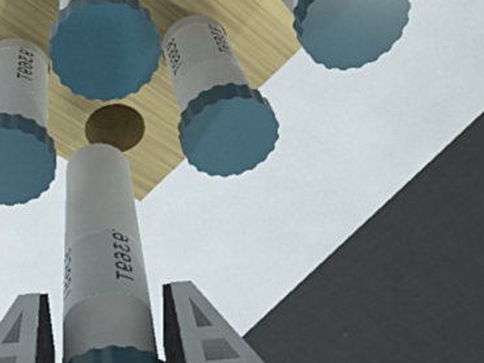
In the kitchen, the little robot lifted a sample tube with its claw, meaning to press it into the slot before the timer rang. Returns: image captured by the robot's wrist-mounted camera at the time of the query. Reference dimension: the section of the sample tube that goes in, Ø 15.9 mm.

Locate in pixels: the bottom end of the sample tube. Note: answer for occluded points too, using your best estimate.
[97, 169]
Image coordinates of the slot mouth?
[115, 129]
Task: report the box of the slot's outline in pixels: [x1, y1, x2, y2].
[84, 103, 145, 153]
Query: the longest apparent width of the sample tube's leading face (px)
57 px
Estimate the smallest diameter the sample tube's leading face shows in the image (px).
49 px
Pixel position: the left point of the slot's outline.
[84, 132]
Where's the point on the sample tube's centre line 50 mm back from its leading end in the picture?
[107, 315]
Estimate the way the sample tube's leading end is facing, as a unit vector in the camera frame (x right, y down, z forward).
[-0.09, -0.48, 0.87]
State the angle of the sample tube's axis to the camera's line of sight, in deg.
31°
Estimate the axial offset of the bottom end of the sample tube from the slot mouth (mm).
16 mm
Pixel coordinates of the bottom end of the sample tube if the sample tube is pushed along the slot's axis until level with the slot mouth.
[94, 131]
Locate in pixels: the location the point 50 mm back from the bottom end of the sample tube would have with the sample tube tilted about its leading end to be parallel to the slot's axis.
[113, 340]
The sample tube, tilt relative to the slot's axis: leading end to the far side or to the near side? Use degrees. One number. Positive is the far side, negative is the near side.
8
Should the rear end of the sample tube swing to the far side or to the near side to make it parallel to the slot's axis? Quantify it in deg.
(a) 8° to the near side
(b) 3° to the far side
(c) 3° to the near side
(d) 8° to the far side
d
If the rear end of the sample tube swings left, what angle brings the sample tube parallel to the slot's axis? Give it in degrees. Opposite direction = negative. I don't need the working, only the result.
0
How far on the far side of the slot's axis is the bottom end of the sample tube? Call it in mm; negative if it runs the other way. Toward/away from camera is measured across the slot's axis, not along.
0
